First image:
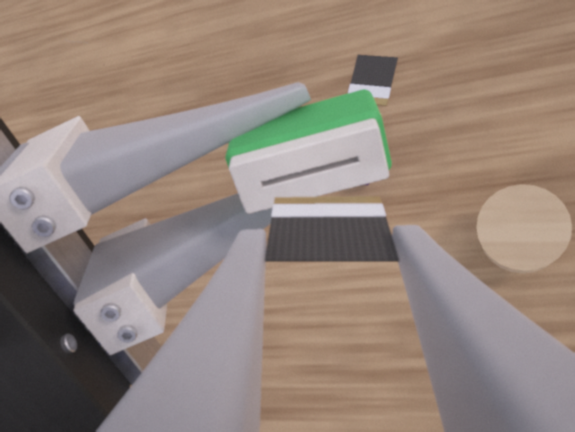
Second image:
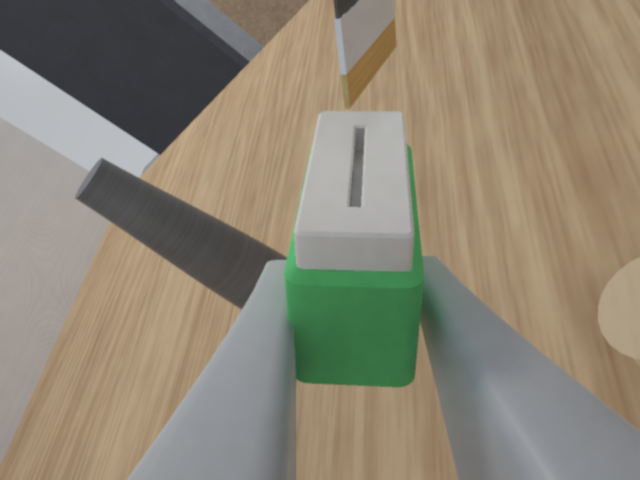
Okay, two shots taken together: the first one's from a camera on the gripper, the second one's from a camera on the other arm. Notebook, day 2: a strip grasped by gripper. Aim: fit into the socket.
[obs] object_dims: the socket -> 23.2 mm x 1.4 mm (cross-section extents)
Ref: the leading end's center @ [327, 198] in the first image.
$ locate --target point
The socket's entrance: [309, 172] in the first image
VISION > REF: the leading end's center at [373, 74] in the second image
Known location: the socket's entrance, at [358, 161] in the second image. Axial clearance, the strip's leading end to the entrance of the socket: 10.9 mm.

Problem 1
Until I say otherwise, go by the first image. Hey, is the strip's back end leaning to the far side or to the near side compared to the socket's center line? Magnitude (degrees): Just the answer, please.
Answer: near side, 5.8 degrees
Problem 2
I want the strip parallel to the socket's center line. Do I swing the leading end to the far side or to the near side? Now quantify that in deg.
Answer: near side, 5.8 degrees
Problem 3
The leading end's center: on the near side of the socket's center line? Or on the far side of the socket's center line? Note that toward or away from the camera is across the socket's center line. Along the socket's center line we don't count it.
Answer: far side
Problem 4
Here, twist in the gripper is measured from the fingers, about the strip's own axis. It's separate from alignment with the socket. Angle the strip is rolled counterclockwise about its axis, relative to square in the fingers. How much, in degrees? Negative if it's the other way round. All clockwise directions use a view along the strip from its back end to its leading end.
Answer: -0.2
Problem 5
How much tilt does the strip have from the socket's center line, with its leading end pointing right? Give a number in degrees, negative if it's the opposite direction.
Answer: 1.2
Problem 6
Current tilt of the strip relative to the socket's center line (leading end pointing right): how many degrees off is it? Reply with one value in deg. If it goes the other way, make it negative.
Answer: 1.2
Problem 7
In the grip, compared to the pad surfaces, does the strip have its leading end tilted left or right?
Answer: right
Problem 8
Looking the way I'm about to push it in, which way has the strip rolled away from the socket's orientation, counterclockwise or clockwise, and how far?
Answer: Clockwise, 14.9°.
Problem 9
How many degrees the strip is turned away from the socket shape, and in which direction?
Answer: 14.9° clockwise
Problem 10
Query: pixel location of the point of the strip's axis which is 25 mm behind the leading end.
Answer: [331, 254]
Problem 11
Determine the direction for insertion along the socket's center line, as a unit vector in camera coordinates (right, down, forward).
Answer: [0.01, -0.50, 0.87]
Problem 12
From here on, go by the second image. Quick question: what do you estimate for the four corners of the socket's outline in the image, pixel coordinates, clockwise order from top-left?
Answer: [355, 125], [365, 125], [361, 205], [349, 205]
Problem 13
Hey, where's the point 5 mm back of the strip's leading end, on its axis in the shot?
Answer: [370, 34]
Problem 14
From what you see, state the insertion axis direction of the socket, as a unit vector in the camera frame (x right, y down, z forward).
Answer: [0.03, 0.82, 0.57]
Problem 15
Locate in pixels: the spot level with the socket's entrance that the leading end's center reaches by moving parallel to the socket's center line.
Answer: [371, 150]
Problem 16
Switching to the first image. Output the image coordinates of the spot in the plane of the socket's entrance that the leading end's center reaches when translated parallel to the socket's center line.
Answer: [324, 175]
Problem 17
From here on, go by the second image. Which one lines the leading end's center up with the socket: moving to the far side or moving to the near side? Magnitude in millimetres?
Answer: near side, 3.2 mm
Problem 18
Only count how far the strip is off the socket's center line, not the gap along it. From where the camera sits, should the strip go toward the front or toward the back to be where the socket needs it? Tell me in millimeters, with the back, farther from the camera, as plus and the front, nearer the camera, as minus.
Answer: -3.2 mm
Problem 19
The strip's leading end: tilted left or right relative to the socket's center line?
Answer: right
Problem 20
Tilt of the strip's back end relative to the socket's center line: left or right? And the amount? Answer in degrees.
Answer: left, 5.9 degrees
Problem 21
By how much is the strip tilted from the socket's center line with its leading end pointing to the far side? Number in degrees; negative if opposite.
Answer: 0.0
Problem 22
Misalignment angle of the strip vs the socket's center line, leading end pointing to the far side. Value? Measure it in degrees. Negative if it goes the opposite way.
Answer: 0.0
